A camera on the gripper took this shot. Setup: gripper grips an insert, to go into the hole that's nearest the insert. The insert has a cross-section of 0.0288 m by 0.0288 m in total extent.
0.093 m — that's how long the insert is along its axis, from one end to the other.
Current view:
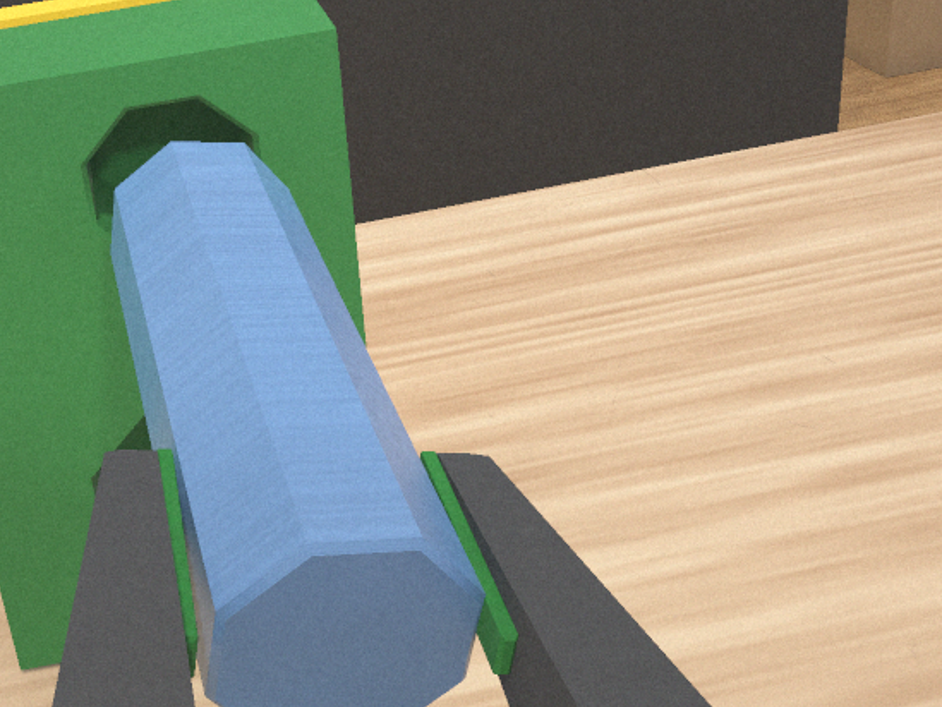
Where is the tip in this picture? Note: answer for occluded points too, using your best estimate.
[198, 218]

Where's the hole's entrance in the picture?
[175, 183]

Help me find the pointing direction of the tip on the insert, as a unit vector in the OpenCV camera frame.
[-0.16, -0.46, 0.87]

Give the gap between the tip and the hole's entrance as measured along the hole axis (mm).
15.7

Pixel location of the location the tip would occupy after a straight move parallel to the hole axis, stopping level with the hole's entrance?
[187, 179]

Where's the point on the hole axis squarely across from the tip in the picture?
[184, 222]

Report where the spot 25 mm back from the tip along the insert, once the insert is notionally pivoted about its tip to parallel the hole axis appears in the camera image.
[218, 292]

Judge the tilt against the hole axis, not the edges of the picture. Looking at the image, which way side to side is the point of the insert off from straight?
Left

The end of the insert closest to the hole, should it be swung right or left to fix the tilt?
It should be swung right.

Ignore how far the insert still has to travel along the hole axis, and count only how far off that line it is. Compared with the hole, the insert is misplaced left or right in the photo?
Right

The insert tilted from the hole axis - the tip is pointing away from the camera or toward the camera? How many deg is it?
3.7 degrees toward

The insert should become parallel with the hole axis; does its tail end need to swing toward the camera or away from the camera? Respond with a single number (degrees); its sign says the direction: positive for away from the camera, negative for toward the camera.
-3.7
